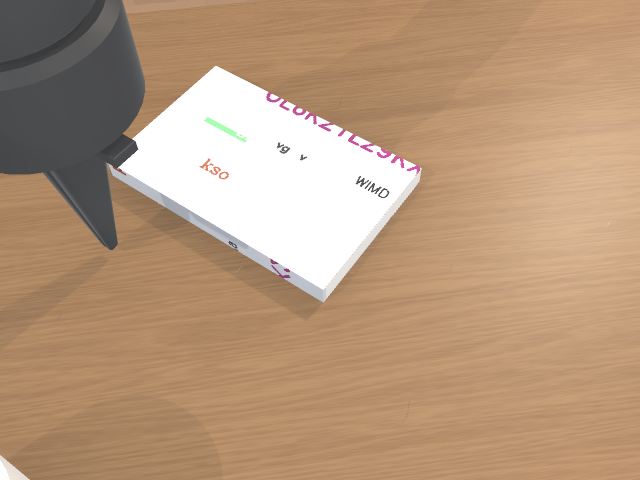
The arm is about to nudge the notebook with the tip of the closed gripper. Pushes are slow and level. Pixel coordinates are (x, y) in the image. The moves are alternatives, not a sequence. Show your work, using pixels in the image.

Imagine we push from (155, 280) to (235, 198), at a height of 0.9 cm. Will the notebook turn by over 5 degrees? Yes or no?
Center of mass: (264, 171)
The line of the push goes through the center of mass.
That leaves almost no lever to turn it.
Answer: No

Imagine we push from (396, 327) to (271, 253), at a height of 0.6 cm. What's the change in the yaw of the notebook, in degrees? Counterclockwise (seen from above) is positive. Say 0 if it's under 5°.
Center of mass: (264, 171)
Looking along the push, its line passes 4.2 cm left of the center of mass.
Pushing on the left turns it clockwise.
Answer: -13
